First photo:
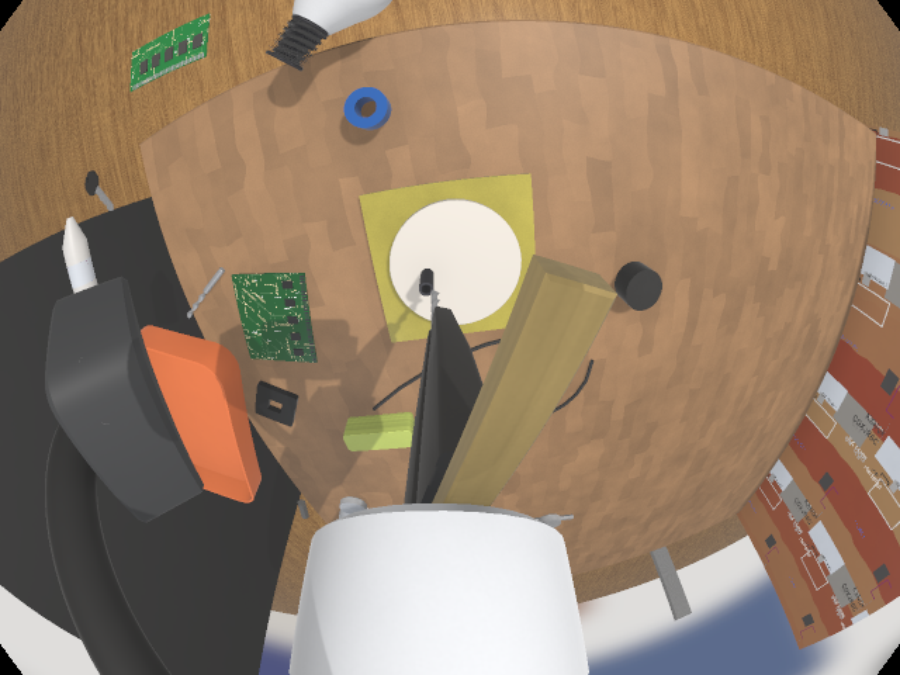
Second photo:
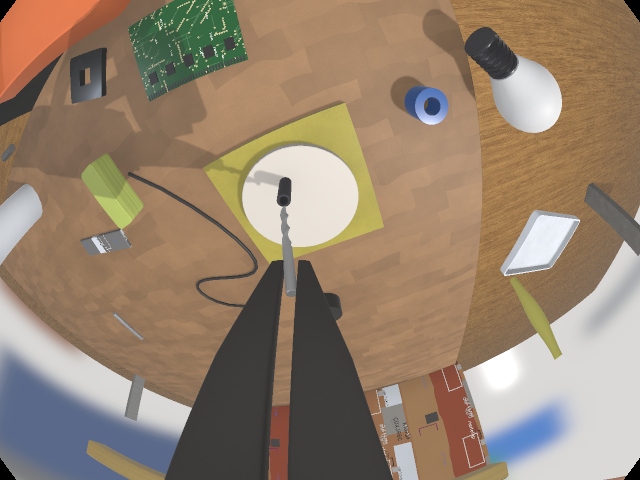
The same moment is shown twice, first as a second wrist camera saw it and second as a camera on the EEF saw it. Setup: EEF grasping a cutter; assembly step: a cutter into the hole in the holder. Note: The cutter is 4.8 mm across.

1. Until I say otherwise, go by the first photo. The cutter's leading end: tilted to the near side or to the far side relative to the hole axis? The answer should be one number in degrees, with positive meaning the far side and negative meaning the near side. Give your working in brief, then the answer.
If it were straight, the cutter would be seen about 23° from end-on
It's seen about 18° from end-on
Its rear end leans 23 - 18 = 5° to the near side, so its leading end points to the far side
=> +5
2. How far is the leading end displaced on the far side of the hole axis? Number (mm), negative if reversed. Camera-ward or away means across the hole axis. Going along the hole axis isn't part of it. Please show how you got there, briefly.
The first photo: leading end at [434, 292], hole at [426, 289]
The second photo: leading end at [283, 209], hole at [283, 200]
Let g be the gap along the axis, d the offset away from the first photo's camera, and s the offset to the right in the first photo
s ≈ 4.9 mm
In the first photo it looks 1.5 mm out along the axis: 0.38 g + 0.92 d - 0.03 s = 1.5
In the second photo it looks 0.6 mm across the axis (right is positive): -0.94 d + 0.34 s = 0.6
Solving: g = 1.6 mm, d = 1.1 mm
=> +1.1
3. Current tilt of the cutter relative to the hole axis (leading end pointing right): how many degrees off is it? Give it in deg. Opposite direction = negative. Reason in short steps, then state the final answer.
Leading end at [434, 292]
20 mm back along its center line: [435, 304]
If it were straight, that would be at [434, 307]
The difference has a component of 0.6 px right
At about 1.99 px/mm, that's 0.6 / 1.99 = 0.3 mm
Its rear end leans asin(0.3 / 20) = 1° that way, so its leading end points left
=> -1
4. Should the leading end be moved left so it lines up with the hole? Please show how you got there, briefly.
Leading end at [434, 292], hole at [426, 289]
Gap along the axis ≈ 1.5 mm
Pushed straight in, it lands at [434, 291]
Its miss has a component of 8.7 px right
Scale that way ≈ 1.79 px/mm
Offset = 8.7 / 1.79 = 4.9 mm
=> yes
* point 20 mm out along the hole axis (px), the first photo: [425, 304]
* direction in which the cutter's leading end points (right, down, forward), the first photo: [-0.06, -0.43, 0.90]
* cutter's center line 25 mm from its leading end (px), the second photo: [286, 235]
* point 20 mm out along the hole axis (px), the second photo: [281, 220]
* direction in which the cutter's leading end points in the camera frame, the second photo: [-0.16, -0.62, 0.76]
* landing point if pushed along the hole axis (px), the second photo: [284, 208]
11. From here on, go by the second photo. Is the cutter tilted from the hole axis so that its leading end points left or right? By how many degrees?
left, 5 deg
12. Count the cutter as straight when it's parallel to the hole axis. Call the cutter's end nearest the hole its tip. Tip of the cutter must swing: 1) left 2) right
2
